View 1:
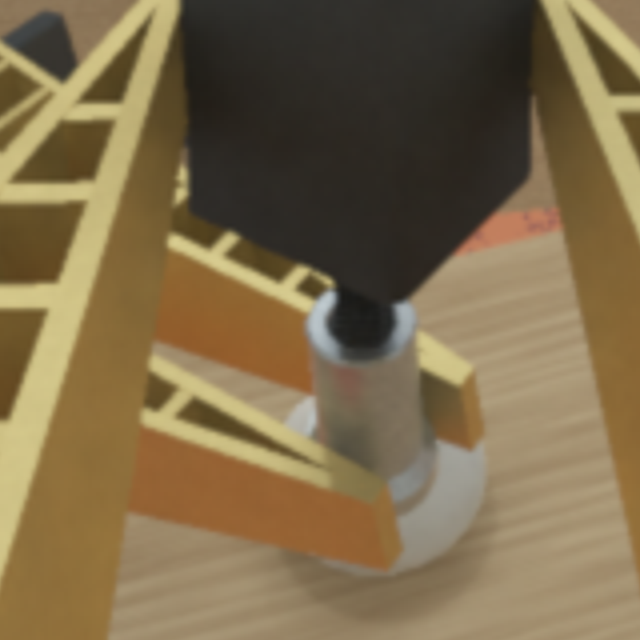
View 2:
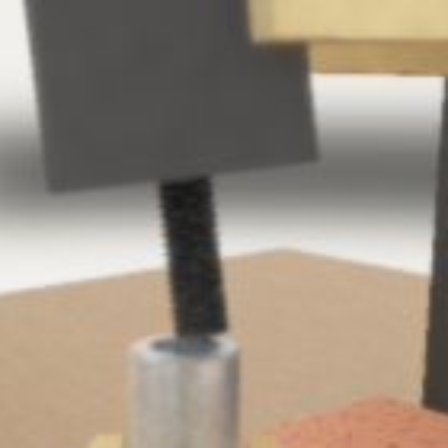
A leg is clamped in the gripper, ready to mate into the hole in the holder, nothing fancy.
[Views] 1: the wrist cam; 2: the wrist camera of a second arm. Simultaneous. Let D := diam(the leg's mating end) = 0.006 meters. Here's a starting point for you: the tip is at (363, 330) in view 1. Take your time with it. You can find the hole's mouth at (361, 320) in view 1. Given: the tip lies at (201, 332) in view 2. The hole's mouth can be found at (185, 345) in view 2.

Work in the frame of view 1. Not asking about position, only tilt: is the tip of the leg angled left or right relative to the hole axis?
Left
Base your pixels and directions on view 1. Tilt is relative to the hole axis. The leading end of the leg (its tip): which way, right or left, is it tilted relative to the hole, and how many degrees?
Left, 3°
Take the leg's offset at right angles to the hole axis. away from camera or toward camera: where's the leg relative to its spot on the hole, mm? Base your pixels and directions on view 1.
toward camera, 2.3 mm
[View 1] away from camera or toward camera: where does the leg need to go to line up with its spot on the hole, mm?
away from camera, 2.3 mm
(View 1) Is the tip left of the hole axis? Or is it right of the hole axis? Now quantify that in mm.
Right, 0.1 mm
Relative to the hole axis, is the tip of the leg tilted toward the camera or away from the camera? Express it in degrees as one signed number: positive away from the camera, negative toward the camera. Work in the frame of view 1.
-6
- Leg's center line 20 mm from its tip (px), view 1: (361, 162)
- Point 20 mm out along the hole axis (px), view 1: (349, 168)
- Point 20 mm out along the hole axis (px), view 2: (185, 142)
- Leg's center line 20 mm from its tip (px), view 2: (178, 133)
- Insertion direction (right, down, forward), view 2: [0.00, 0.96, 0.28]
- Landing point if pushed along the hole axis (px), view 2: (201, 341)
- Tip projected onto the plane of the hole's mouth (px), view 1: (364, 337)
